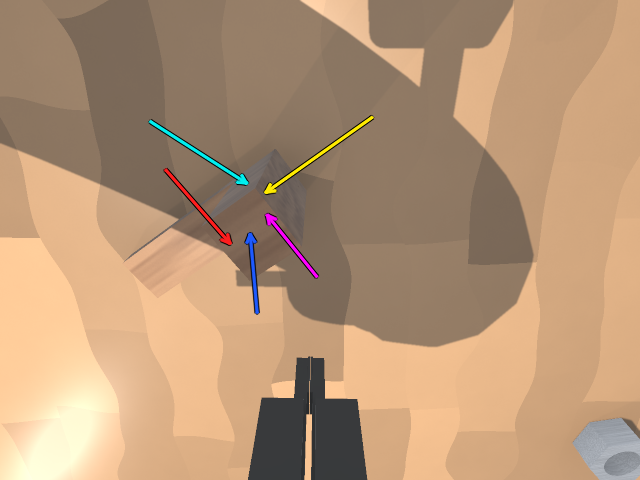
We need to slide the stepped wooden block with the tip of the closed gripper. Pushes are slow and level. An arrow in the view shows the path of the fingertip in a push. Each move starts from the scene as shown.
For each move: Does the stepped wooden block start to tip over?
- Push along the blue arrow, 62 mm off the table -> Yes.
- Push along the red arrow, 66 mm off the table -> Yes.
